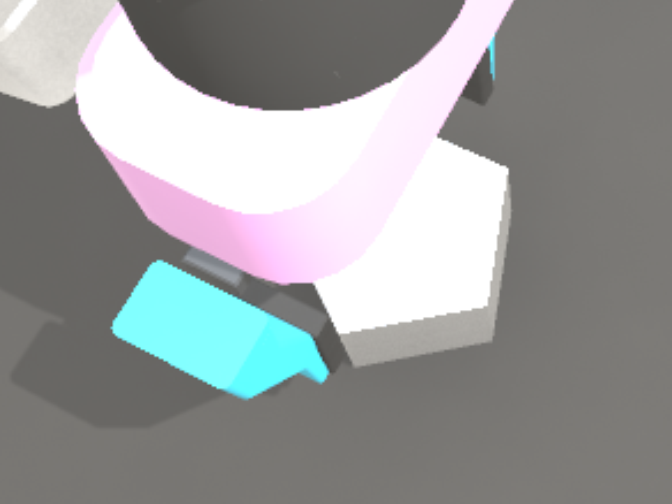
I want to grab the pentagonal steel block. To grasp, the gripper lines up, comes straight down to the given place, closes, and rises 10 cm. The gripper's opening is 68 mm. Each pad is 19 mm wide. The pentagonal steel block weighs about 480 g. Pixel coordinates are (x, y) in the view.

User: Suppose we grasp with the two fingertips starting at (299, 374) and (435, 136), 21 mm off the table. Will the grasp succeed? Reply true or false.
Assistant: true
